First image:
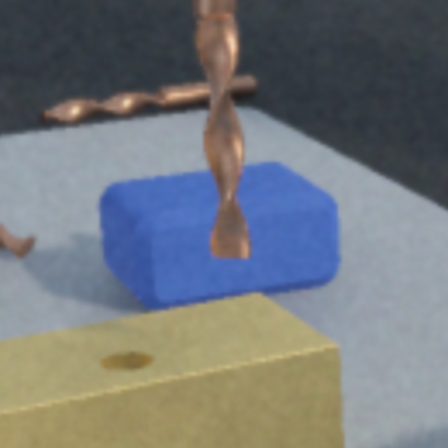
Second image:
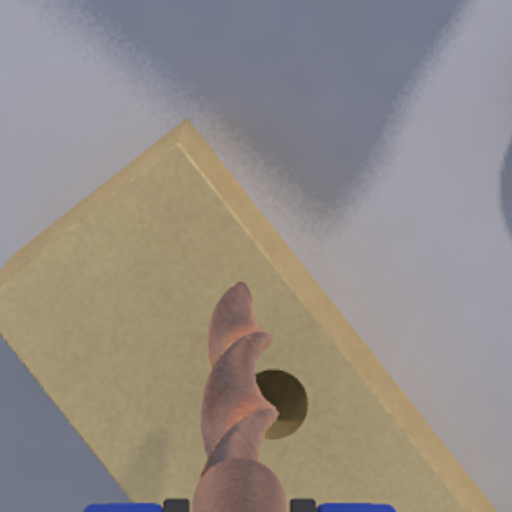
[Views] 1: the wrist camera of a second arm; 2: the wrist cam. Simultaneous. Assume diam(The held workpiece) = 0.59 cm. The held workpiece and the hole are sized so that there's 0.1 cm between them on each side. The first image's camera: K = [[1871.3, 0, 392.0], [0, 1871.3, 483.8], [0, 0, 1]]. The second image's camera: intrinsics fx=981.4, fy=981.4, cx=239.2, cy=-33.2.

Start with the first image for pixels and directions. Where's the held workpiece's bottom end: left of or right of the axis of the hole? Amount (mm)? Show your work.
Leading end at (231, 255), hole at (126, 361)
Gap along the axis ≈ 15.6 mm
Pushed straight in, it lands at (238, 356)
Its miss has a component of 111.9 px right
Scale that way ≈ 6.78 px/mm
Offset = 111.9 / 6.78 = 16.5 mm
So: 16.5 mm right
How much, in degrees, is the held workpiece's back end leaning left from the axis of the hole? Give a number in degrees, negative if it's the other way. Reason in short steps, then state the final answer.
Leading end at (231, 255)
30 mm back along its center line: (217, 47)
If it were straight, that would be at (217, 47)
The difference has a component of 0.0 px right
At about 7.23 px/mm, that's 0.0 / 7.23 = 0.0 mm
Its back end leans asin(0.0 / 30) = 0° that way
So: 0
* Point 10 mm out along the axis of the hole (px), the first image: (120, 297)
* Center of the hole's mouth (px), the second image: (273, 404)
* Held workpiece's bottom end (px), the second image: (239, 311)
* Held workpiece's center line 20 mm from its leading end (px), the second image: (239, 400)
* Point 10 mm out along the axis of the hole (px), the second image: (276, 447)
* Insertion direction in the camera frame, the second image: [0.00, 0.00, 1.00]
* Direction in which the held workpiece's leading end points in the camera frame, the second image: [0.00, 0.00, 1.00]
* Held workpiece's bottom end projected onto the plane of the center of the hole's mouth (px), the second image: (239, 263)
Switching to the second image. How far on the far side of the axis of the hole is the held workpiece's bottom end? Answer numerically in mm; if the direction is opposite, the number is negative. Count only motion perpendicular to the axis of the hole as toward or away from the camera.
-16.3
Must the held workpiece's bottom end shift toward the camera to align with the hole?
No
